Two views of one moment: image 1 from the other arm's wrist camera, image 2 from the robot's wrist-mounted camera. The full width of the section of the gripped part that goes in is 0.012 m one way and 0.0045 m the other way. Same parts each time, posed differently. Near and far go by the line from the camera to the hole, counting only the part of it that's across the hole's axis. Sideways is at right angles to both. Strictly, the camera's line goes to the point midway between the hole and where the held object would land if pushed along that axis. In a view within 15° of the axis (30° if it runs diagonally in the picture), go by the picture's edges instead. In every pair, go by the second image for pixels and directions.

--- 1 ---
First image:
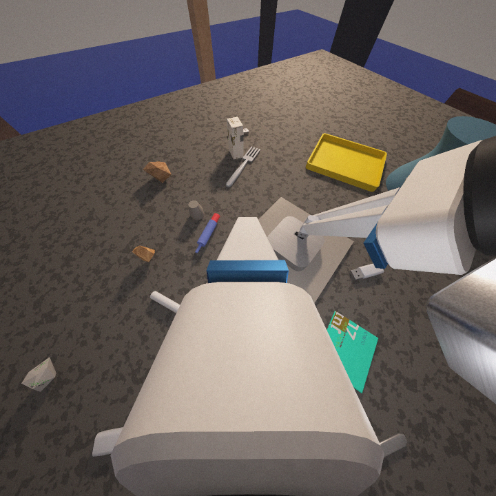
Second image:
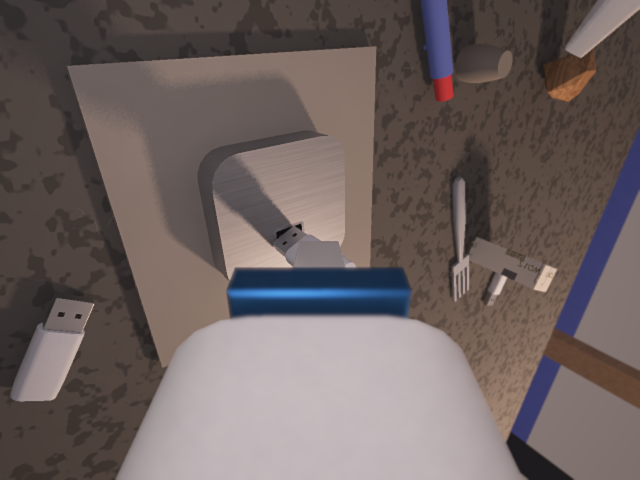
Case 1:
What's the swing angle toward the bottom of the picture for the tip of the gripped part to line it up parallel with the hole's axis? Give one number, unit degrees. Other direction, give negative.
1
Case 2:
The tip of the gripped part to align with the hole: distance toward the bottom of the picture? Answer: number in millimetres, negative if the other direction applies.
-3
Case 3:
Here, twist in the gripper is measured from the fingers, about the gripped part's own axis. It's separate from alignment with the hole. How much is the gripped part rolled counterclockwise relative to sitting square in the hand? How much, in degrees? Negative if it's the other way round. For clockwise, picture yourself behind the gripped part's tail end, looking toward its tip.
26
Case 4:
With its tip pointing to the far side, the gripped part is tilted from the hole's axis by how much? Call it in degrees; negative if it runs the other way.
2
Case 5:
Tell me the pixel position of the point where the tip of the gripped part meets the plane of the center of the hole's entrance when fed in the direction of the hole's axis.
(283, 237)
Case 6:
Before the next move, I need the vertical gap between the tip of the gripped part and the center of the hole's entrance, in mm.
1 mm

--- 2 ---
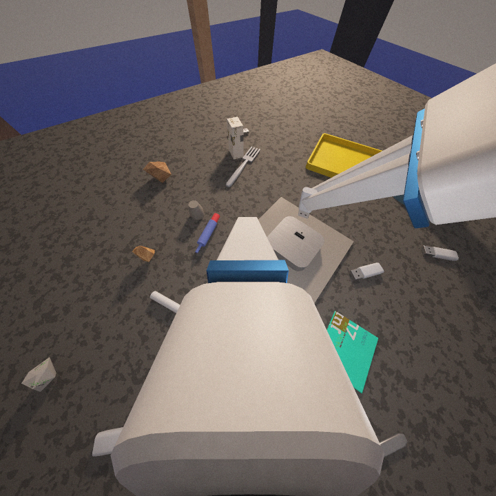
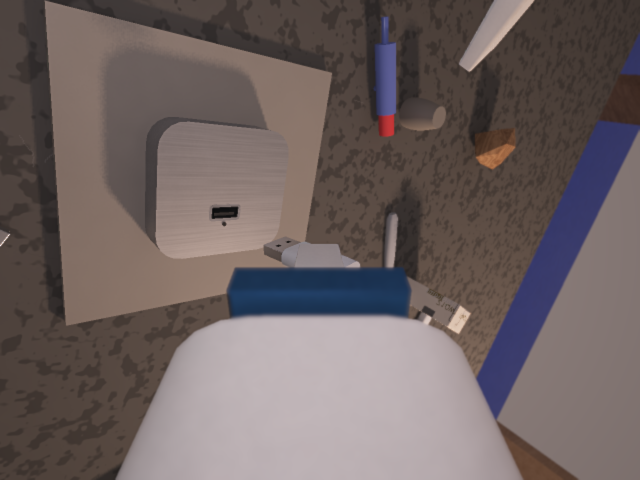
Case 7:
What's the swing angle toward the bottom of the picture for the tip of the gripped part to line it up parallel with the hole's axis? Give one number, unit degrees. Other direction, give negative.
-8
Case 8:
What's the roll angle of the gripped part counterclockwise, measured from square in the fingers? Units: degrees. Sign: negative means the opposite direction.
-2
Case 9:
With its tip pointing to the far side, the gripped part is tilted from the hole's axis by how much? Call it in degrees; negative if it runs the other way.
-2
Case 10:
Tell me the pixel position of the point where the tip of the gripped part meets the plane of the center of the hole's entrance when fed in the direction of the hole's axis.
(240, 222)
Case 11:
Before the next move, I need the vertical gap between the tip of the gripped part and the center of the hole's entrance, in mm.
29 mm

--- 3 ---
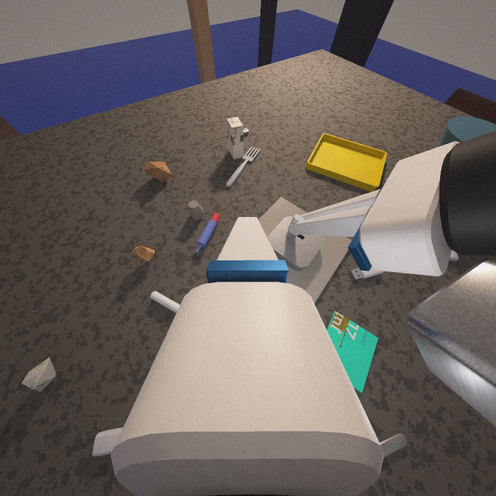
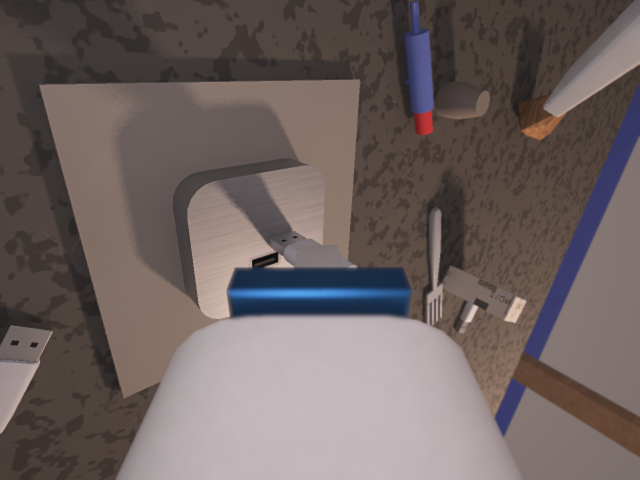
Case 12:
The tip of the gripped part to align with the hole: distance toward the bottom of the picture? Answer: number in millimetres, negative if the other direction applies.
12
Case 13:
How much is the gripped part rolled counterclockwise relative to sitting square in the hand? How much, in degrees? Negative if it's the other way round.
0
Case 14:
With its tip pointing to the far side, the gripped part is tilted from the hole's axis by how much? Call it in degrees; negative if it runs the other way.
2
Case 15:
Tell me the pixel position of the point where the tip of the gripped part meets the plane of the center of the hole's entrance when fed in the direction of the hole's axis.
(282, 238)
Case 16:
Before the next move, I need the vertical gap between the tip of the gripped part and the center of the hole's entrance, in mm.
0 mm

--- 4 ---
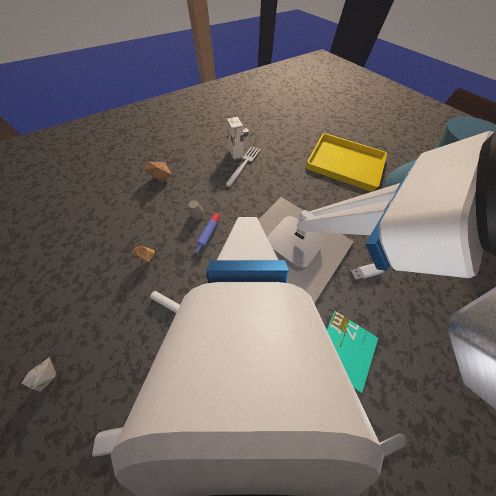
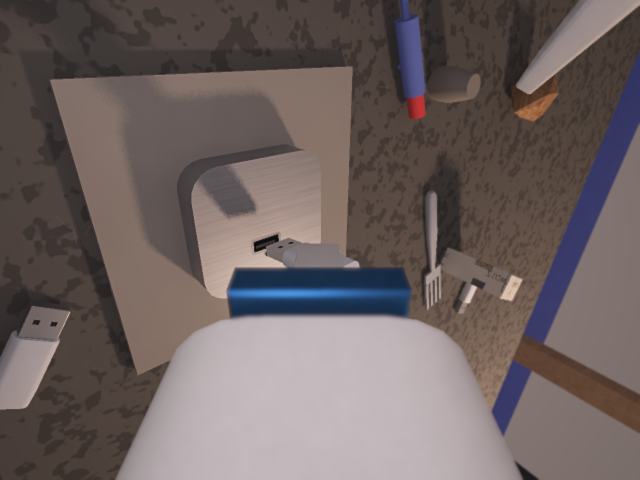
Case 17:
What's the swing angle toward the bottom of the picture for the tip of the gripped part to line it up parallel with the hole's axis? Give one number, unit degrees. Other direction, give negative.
-7
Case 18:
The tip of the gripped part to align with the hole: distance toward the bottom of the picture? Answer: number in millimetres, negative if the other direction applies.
1
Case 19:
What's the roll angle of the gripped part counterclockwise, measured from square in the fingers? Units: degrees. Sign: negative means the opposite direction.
0
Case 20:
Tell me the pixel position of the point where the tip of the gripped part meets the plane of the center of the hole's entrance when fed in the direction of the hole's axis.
(265, 238)
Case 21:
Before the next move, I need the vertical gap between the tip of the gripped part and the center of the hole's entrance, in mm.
10 mm

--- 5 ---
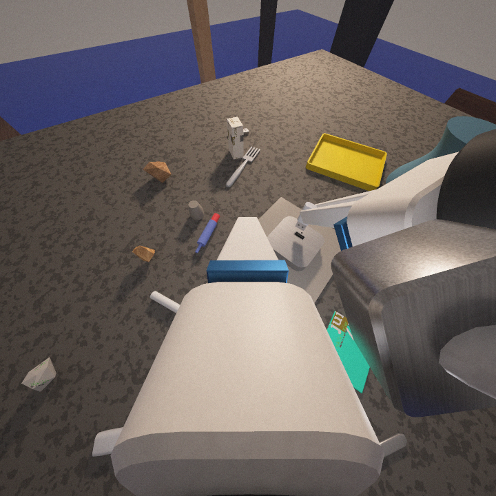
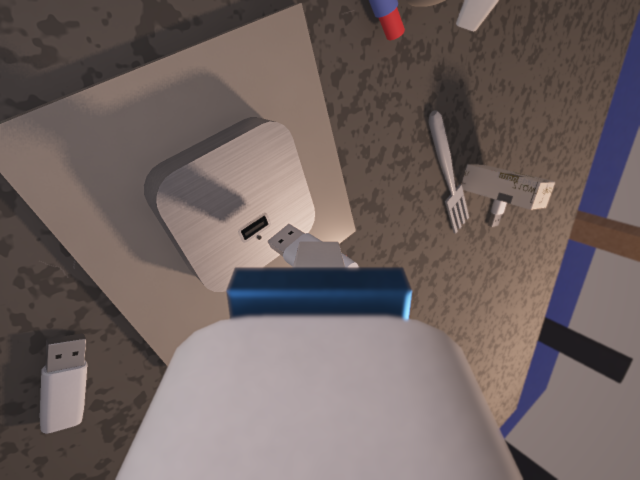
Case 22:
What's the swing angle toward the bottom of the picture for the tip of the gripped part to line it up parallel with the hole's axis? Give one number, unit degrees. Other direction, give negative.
1
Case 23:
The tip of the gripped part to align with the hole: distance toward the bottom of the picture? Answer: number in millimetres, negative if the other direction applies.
3
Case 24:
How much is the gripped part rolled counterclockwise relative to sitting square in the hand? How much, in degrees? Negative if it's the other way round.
24
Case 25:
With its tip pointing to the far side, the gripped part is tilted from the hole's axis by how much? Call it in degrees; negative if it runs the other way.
-2
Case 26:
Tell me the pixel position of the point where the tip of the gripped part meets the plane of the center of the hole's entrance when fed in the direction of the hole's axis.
(266, 227)
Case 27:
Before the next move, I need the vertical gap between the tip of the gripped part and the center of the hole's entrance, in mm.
10 mm
